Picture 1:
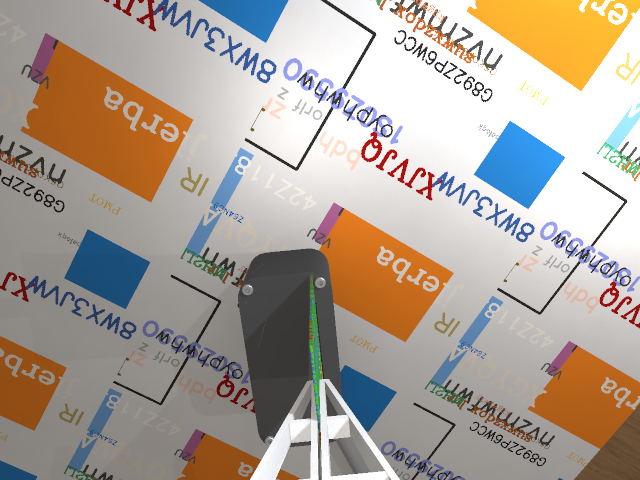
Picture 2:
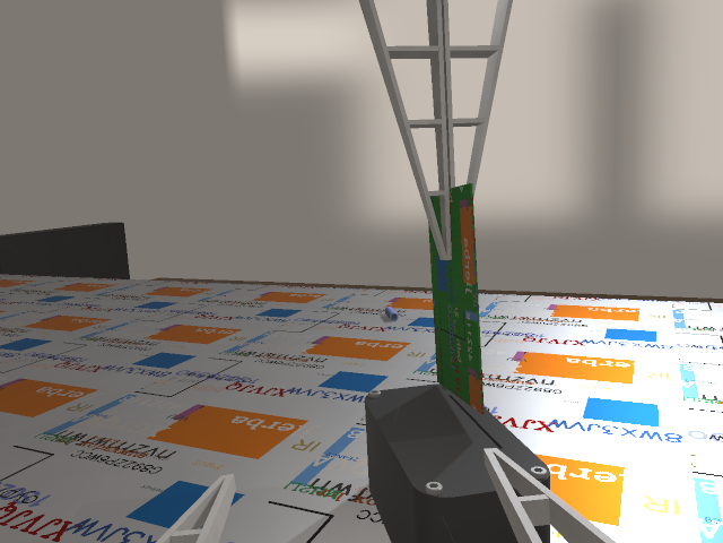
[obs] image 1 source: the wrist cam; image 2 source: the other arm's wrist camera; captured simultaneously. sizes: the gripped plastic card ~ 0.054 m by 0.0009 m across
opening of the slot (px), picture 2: (472, 419)
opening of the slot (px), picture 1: (320, 353)
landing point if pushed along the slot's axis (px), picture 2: (458, 405)
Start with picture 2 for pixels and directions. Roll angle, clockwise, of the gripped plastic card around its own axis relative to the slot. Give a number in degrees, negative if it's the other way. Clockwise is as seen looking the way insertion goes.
0
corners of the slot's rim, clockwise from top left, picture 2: (449, 396), (452, 396), (501, 446), (498, 447)
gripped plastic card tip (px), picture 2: (458, 396)
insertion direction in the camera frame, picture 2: [0.05, 0.99, 0.16]
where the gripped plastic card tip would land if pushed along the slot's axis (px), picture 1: (316, 325)
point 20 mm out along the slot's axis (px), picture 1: (321, 374)
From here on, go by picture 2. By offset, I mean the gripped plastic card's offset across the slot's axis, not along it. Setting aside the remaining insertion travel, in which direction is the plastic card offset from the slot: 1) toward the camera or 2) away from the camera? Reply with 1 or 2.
2
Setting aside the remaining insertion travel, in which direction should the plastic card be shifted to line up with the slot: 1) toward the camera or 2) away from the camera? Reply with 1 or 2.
1
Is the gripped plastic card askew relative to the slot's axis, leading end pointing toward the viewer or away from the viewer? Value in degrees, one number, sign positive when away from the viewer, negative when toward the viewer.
-5
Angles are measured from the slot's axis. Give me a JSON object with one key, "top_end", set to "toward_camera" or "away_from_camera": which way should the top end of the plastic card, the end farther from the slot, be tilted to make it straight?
{"top_end": "toward_camera"}
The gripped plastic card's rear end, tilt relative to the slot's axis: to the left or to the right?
left
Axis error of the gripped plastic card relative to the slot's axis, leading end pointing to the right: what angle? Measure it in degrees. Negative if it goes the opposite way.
2
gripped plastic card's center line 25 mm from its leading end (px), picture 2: (455, 337)
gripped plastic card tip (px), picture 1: (316, 328)
